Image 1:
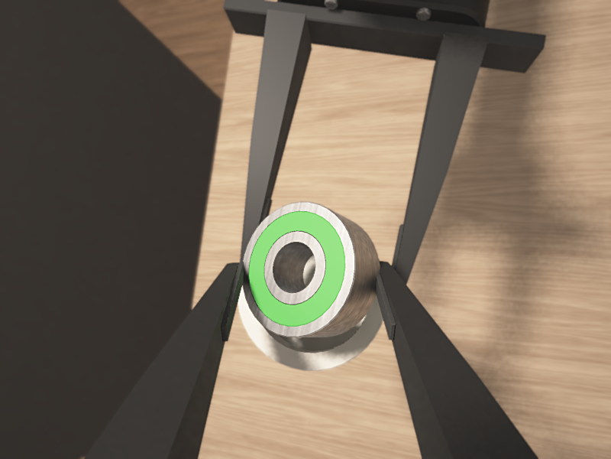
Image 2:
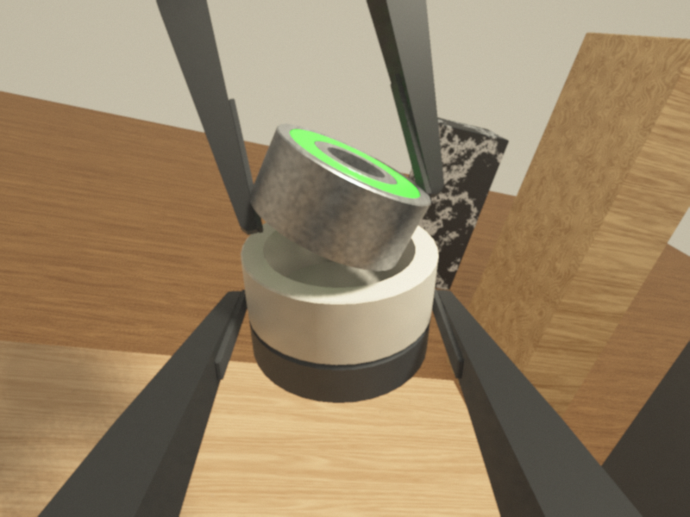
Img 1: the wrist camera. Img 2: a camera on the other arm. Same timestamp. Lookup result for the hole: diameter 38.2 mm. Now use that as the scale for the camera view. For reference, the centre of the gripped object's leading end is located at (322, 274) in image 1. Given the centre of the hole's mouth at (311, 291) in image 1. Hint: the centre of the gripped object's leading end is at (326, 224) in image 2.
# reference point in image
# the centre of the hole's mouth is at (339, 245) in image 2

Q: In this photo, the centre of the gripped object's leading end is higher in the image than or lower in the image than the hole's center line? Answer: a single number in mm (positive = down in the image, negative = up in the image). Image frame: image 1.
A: -4.4
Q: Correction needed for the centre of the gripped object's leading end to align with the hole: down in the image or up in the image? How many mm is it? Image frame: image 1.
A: Down, 4.4 mm
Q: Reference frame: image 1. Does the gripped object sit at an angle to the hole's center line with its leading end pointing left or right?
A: Right
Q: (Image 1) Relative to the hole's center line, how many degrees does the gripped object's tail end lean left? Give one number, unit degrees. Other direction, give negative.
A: 26
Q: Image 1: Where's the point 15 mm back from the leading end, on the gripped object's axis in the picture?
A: (295, 267)
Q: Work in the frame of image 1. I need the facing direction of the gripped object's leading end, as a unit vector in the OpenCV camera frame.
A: [0.53, 0.21, 0.82]
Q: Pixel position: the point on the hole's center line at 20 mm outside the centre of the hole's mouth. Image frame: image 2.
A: (339, 169)
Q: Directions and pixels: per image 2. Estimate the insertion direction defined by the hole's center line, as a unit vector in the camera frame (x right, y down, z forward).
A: [0.00, 0.86, 0.51]
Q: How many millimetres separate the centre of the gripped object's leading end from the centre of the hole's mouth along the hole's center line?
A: 8.3 mm
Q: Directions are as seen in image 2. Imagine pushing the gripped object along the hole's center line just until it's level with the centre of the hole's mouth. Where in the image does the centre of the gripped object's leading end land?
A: (326, 255)
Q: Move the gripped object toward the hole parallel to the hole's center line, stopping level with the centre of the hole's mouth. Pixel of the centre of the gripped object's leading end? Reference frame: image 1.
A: (324, 277)
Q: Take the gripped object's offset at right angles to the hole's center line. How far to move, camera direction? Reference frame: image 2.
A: 5.2 mm away from the camera.
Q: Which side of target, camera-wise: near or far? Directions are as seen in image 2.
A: Near.
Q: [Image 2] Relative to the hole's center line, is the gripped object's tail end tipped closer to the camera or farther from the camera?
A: Farther
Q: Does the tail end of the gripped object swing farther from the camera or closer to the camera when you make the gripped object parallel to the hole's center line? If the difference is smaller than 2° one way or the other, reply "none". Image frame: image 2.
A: Closer
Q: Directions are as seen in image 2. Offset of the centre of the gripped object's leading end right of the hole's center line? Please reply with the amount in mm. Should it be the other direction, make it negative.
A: -3.2
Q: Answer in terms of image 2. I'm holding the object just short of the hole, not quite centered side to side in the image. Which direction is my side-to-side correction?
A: Rightward.
